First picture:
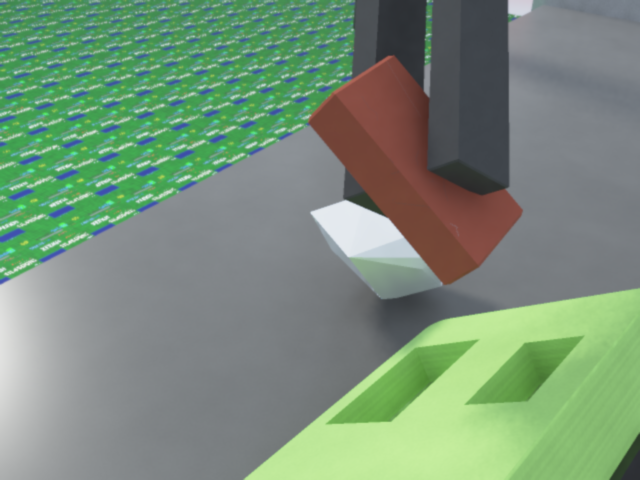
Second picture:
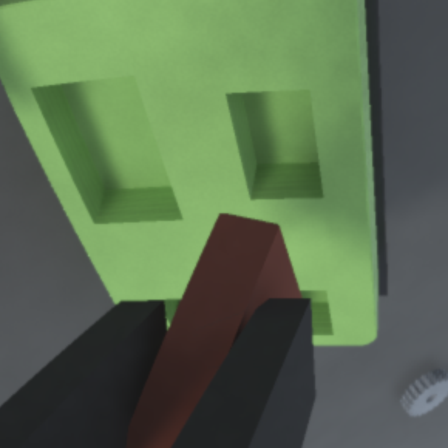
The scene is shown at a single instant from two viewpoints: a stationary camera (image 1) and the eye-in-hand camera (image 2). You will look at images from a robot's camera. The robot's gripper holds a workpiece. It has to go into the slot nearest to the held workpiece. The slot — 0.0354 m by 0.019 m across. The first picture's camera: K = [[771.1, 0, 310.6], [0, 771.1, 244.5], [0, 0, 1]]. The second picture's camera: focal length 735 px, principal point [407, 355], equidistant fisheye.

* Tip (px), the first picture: [486, 249]
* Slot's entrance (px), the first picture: [526, 369]
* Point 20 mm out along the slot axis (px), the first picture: [498, 301]
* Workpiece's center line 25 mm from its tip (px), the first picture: [424, 175]
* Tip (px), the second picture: [265, 254]
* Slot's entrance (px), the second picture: [277, 148]
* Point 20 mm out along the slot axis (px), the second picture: [267, 211]
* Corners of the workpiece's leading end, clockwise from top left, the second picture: [226, 213], [277, 223], [299, 290], [254, 280]
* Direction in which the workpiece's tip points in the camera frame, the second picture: [0.27, -0.89, 0.37]
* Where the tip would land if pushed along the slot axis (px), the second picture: [282, 142]
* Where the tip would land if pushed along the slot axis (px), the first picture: [534, 365]
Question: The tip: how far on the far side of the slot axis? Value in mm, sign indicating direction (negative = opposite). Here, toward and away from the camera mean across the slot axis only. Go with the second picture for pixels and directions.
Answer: -2.2
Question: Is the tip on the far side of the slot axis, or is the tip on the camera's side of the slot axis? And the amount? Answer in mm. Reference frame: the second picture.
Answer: 2.2 mm to the camera's side
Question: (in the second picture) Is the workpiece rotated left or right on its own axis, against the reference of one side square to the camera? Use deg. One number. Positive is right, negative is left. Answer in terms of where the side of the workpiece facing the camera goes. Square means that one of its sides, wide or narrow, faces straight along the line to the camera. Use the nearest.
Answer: -22
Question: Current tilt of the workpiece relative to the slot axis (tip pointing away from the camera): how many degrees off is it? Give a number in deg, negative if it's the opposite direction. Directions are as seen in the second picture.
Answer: -12
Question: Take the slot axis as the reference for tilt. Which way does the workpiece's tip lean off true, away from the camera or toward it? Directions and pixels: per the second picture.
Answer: Toward
